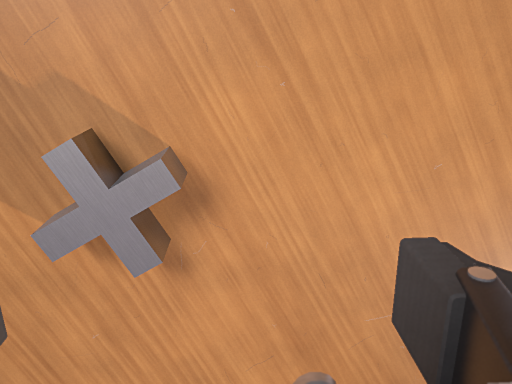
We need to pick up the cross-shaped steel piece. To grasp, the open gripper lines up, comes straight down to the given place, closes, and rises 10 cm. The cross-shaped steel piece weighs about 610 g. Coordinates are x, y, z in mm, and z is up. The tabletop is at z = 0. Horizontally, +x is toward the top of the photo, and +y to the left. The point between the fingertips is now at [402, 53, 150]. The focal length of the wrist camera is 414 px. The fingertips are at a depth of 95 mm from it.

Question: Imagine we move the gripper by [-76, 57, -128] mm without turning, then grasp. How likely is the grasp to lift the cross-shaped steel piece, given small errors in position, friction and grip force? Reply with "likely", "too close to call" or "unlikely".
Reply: unlikely

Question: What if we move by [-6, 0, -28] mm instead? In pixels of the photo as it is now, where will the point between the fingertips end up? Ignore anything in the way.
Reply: [209, 255]

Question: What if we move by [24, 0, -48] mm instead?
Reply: [209, 143]

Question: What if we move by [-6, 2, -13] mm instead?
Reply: [198, 281]

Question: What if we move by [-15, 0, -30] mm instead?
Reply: [210, 279]
